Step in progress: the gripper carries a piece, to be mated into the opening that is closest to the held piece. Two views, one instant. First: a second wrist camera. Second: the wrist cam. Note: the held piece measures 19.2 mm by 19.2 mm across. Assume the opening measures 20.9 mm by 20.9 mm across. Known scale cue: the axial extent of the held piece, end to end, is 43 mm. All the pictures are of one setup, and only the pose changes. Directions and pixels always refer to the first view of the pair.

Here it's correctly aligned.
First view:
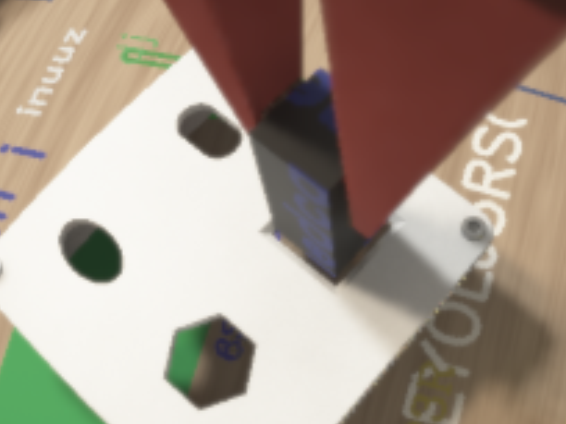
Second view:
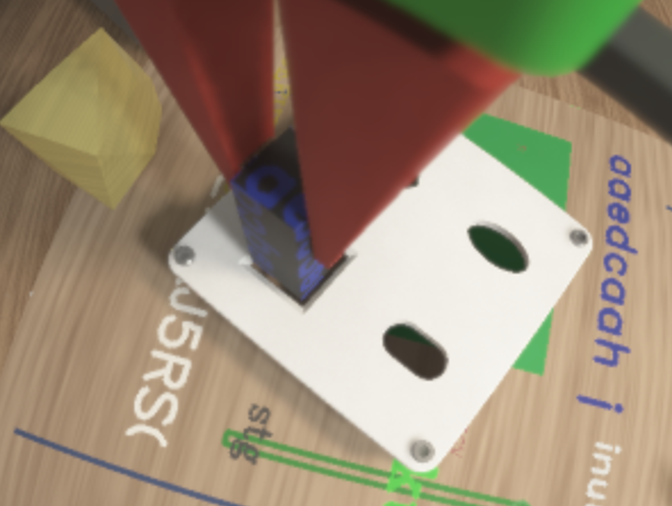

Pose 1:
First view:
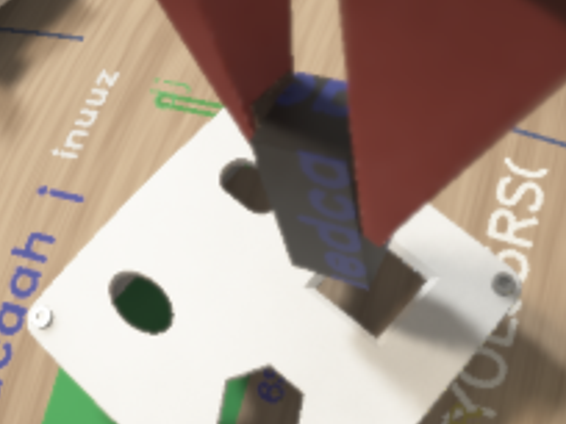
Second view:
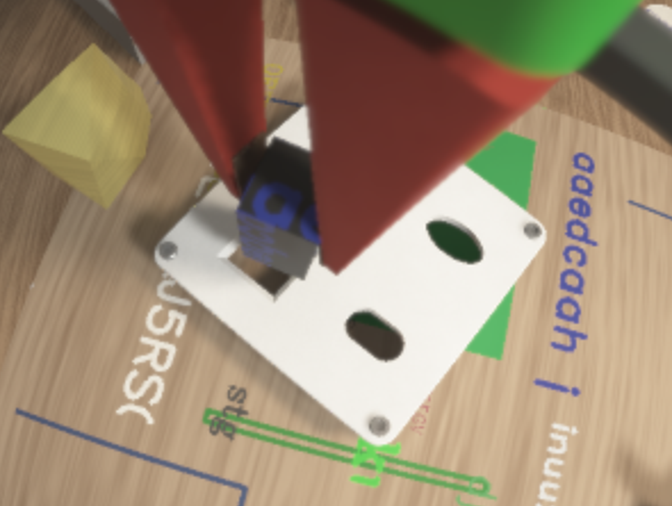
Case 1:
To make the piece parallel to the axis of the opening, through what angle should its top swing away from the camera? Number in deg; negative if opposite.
-11
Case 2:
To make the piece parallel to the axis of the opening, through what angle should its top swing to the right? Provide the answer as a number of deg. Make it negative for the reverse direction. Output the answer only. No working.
+6
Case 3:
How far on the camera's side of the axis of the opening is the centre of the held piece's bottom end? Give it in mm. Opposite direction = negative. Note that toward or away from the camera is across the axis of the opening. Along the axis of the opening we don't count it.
-3.2
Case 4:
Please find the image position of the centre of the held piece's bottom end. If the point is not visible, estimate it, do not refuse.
(346, 244)
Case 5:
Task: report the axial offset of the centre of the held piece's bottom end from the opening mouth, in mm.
16.5

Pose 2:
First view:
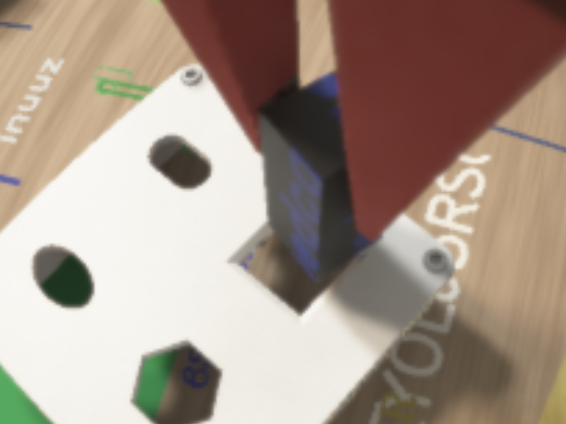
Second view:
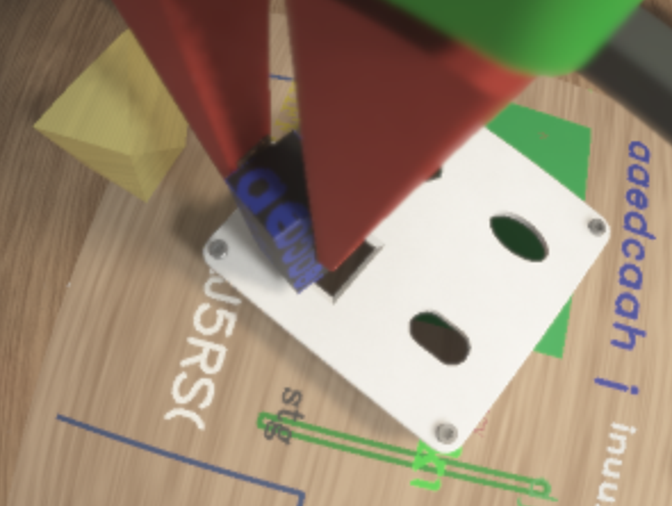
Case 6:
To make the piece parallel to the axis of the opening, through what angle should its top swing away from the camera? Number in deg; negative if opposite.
-1
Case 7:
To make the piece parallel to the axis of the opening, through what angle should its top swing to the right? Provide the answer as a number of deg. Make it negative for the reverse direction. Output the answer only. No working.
-2
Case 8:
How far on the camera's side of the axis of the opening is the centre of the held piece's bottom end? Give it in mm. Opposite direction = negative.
-2.7
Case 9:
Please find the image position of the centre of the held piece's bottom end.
(324, 230)
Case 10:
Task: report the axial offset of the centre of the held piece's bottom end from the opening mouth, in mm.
8.1

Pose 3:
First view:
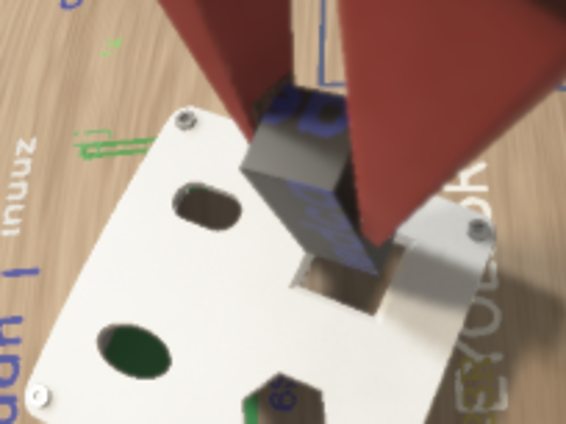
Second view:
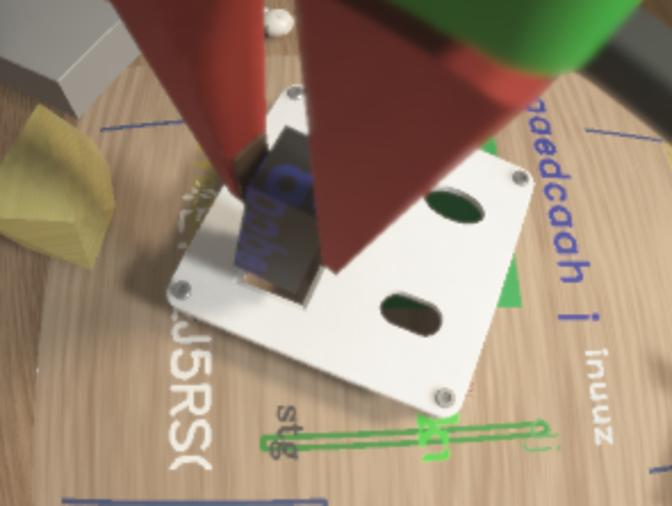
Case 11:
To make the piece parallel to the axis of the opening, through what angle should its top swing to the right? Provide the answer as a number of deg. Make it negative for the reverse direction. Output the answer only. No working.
+12
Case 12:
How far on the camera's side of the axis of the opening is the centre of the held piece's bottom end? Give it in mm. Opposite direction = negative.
-3.4
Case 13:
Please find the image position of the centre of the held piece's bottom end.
(357, 227)
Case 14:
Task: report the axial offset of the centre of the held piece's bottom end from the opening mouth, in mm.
15.3
